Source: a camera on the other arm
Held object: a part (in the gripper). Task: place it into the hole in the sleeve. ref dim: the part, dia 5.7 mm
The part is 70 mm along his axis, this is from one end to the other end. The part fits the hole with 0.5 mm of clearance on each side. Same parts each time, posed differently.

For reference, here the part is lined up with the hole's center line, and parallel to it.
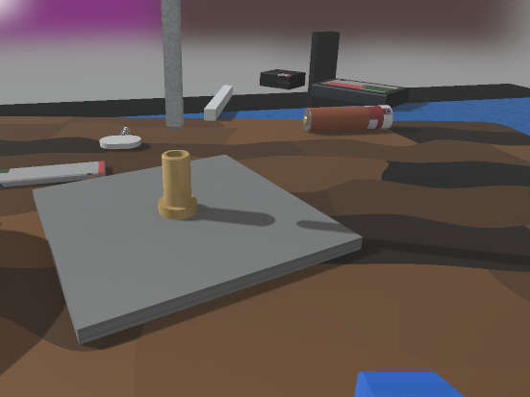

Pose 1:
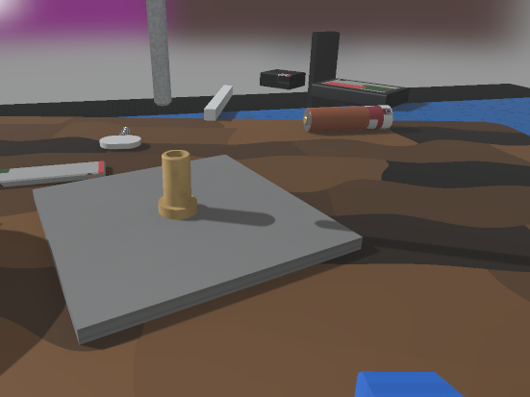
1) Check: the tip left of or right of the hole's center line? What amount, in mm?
left, 3.6 mm
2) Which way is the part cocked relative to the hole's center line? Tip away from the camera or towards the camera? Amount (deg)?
away, 1.8 deg
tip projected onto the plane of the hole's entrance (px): [165, 151]

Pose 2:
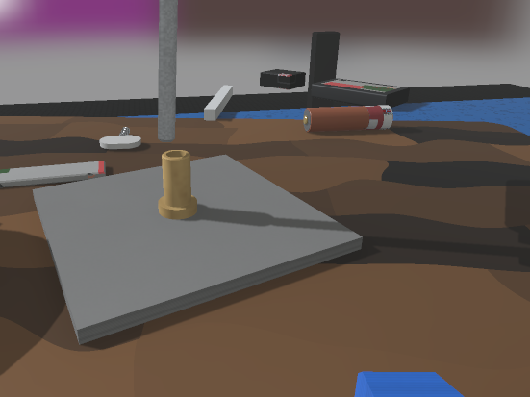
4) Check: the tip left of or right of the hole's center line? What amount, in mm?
left, 3.1 mm
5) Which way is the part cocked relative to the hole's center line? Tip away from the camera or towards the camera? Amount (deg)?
towards, 5.9 deg
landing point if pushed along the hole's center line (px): [166, 154]

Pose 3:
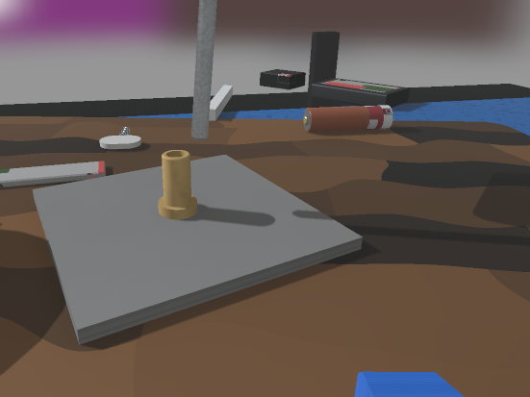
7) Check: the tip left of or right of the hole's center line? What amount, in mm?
right, 8.0 mm
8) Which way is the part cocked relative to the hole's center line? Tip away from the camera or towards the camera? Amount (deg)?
towards, 5.8 deg
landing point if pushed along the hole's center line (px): [199, 149]

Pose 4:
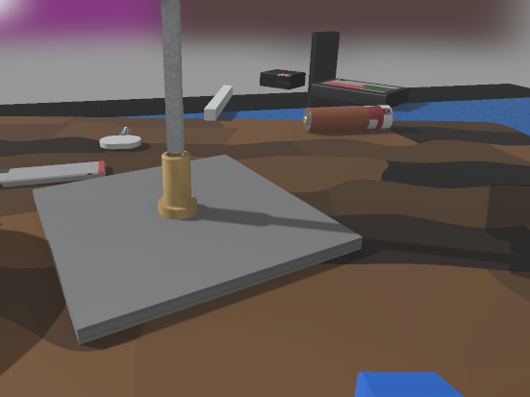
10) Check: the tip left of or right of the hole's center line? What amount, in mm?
left, 0.1 mm
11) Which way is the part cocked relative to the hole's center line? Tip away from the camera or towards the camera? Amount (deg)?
0.0 deg
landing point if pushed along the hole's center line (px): [175, 154]

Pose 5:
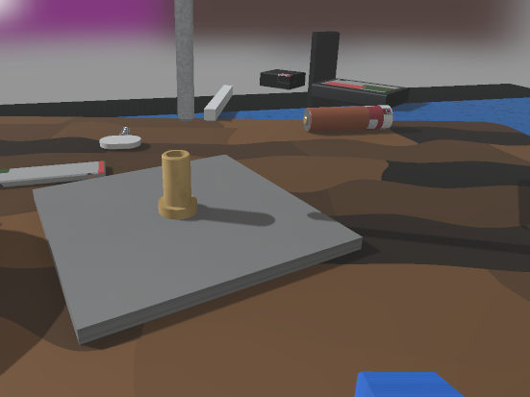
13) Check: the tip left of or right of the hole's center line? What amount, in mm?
right, 3.8 mm
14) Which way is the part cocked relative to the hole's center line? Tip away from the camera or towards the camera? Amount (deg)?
away, 0.1 deg
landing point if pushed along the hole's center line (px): [186, 148]

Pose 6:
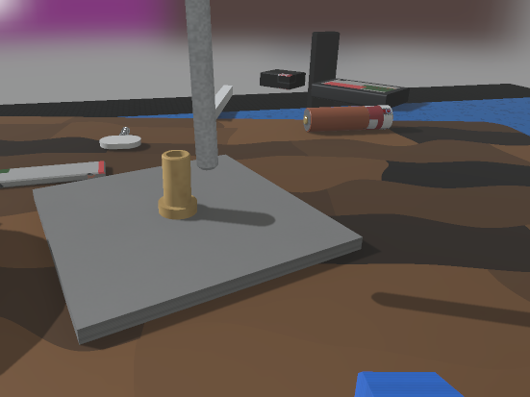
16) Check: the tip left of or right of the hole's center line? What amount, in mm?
right, 9.2 mm
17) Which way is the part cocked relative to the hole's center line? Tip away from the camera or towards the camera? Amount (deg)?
towards, 2.0 deg
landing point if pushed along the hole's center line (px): [208, 192]

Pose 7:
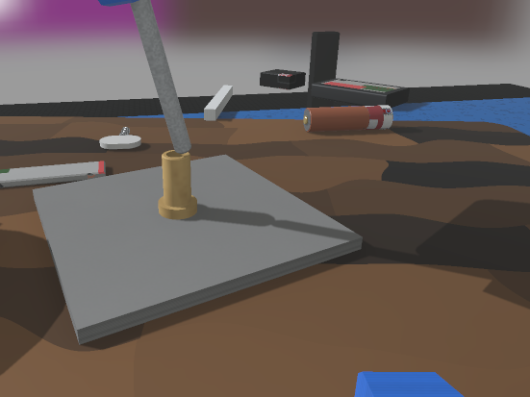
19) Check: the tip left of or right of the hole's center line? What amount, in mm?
right, 2.6 mm
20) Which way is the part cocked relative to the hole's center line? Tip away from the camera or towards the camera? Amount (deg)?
away, 6.9 deg
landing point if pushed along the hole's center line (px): [184, 155]
